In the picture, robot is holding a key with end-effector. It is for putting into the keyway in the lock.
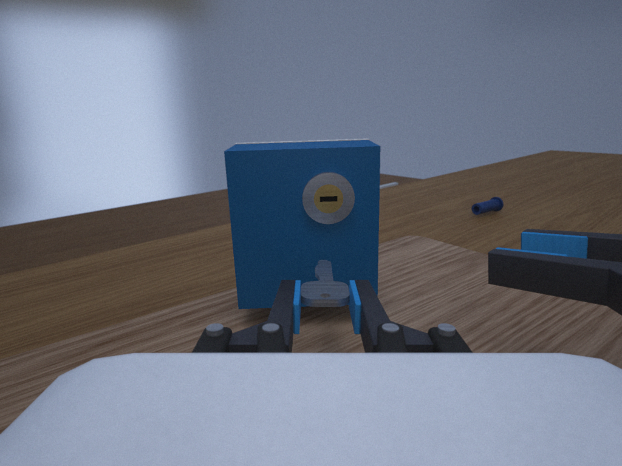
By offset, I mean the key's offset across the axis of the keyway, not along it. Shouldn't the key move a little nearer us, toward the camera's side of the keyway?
Yes

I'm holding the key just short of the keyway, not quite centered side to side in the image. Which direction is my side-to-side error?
Leftward.

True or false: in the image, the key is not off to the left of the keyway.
False

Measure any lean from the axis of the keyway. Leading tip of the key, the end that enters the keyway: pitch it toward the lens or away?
Toward the lens

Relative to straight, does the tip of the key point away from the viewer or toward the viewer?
away
